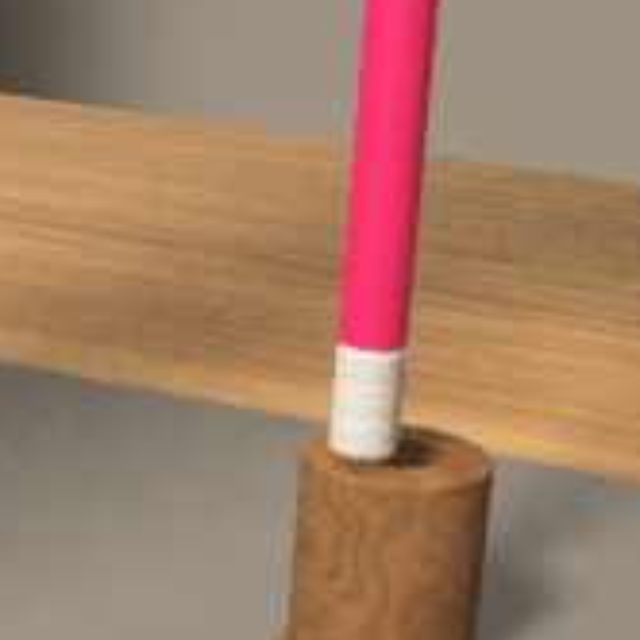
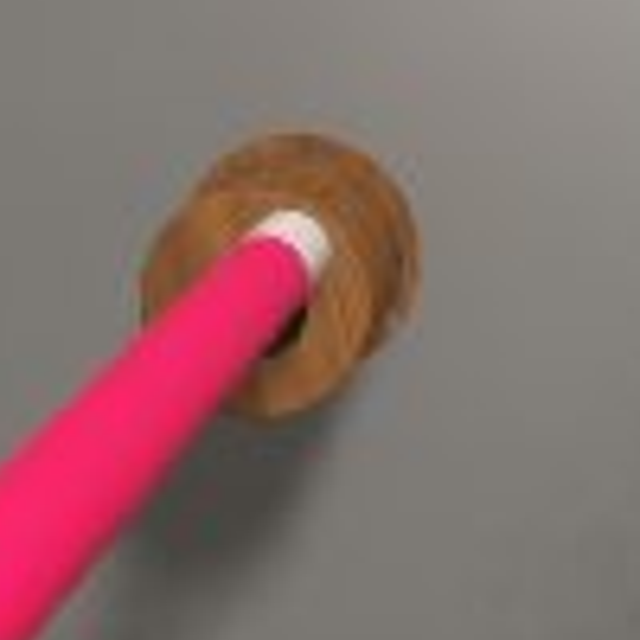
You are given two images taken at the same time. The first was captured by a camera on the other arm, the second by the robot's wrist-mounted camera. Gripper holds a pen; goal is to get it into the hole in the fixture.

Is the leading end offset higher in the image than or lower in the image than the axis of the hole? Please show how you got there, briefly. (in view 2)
Leading end at (291, 250), hole at (253, 305)
Gap along the axis ≈ 1.6 mm
Pushed straight in, it lands at (294, 247)
Its miss has a component of 59.4 px toward the top of the picture
Scale that way ≈ 9.34 px/mm
Offset = 59.4 / 9.34 = 6.4 mm
Final answer: higher

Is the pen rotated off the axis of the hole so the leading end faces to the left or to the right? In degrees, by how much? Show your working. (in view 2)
Leading end at (291, 250)
50 mm back along its center line: (192, 357)
If it were straight, that would be at (192, 357)
The difference has a component of 0.0 px to the left
At about 11.84 px/mm, that's 0.0 / 11.84 = 0.0 mm
Its rear end leans asin(0.0 / 50) = 0° that way
Final answer: 0 degrees

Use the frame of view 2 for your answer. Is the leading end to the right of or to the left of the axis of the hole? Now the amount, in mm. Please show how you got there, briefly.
Leading end at (291, 250), hole at (253, 305)
Gap along the axis ≈ 1.6 mm
Pushed straight in, it lands at (294, 247)
Its miss has a component of 42.2 px to the right
Scale that way ≈ 9.38 px/mm
Offset = 42.2 / 9.38 = 4.5 mm
Final answer: 4.5 mm right
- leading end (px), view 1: (362, 454)
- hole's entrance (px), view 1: (398, 452)
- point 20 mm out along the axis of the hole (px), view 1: (412, 301)
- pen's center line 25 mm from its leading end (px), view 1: (379, 258)
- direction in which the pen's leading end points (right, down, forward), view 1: [-0.07, 0.95, 0.29]
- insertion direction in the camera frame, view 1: [-0.07, 0.95, 0.29]
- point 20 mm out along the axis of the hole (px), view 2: (216, 347)
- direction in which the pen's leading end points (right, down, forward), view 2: [0.00, 0.00, 1.00]
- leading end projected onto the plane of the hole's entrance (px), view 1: (361, 465)

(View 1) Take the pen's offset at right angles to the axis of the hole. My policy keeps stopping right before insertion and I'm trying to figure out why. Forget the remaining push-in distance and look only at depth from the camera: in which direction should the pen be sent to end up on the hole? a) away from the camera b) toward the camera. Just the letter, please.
a

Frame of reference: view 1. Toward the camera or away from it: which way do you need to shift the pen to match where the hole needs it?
Away
